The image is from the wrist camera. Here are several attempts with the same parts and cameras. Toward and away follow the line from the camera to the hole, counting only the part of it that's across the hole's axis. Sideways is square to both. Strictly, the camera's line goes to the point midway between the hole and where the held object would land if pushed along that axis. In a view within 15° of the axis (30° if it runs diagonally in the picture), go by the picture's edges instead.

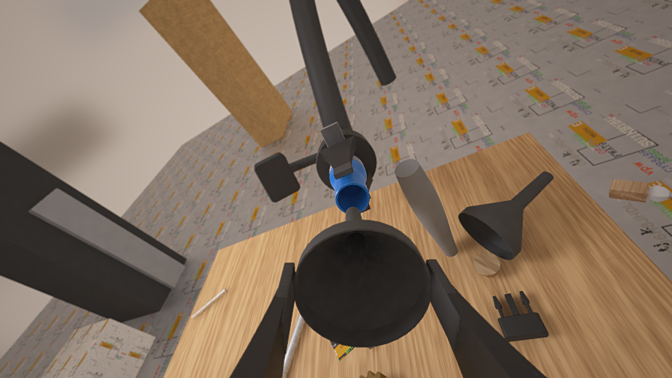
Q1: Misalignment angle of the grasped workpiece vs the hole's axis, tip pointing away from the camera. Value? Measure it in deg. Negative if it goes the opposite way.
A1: 4
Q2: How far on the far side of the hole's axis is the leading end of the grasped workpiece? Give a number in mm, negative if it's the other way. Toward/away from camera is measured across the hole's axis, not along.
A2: 10.6
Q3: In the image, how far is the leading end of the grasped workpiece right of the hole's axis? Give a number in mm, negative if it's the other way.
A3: -1.9
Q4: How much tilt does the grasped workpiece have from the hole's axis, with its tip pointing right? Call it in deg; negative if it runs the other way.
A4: 1
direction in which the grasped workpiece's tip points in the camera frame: [0.04, -0.26, 0.96]

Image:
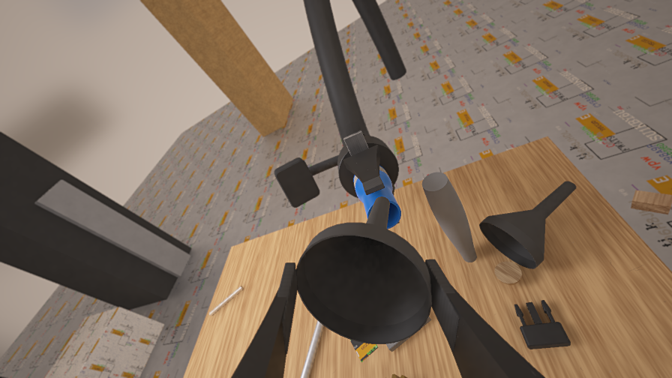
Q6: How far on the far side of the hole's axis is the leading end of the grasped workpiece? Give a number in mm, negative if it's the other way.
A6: -13.7
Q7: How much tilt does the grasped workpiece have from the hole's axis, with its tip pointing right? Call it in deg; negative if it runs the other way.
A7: 15
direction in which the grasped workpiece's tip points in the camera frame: [0.28, -0.36, 0.89]

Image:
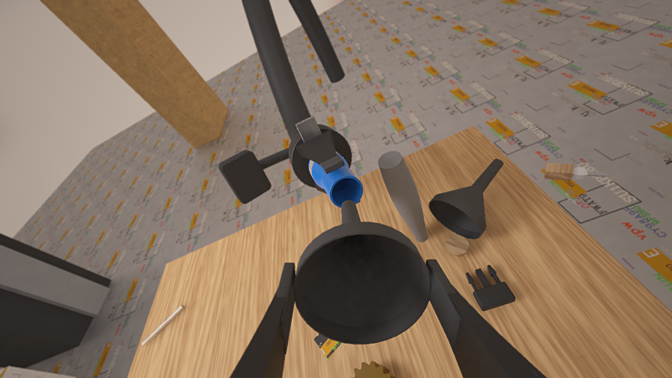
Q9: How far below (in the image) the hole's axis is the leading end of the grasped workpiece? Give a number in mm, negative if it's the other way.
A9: 10.8
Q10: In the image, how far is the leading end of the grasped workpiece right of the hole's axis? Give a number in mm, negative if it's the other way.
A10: 0.7
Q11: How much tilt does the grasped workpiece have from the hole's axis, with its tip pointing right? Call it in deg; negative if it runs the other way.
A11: 13
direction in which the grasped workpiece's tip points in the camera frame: [0.00, -0.33, 0.94]
